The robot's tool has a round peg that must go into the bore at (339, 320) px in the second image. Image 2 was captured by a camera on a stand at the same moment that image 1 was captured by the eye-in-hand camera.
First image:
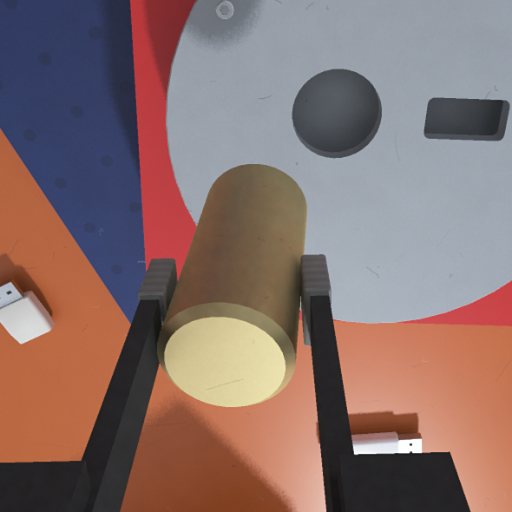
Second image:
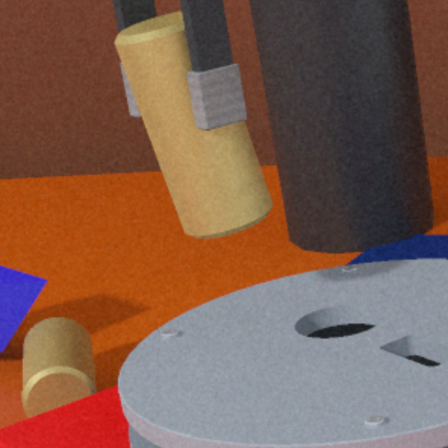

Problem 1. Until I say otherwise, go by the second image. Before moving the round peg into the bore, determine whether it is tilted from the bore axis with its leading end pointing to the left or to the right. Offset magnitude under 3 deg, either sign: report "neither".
Right
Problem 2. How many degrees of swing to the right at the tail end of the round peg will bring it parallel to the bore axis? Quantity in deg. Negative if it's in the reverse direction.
+9
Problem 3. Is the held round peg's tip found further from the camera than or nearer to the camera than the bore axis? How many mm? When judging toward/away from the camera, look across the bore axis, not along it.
Further, 10.0 mm
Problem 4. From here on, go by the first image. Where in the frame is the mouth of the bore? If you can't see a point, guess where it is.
(336, 114)
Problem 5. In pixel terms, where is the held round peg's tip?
(257, 206)
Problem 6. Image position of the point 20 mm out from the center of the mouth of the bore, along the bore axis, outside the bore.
(343, 133)
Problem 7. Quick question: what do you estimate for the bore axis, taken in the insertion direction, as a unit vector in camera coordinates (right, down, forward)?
[-0.01, -0.44, 0.90]
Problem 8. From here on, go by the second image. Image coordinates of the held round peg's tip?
(230, 222)
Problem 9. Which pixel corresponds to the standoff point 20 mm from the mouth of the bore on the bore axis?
(329, 255)
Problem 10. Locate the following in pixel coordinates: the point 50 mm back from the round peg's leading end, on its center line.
(169, 51)
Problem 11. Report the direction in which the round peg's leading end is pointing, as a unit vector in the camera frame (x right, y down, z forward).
[0.23, 0.88, 0.41]
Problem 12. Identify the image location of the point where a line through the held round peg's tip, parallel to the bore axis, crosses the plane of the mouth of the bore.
(248, 323)
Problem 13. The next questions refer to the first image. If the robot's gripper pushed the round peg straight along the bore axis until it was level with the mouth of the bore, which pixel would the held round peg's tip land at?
(259, 168)
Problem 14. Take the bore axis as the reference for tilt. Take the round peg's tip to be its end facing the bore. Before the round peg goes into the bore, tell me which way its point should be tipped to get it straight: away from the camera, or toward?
Away
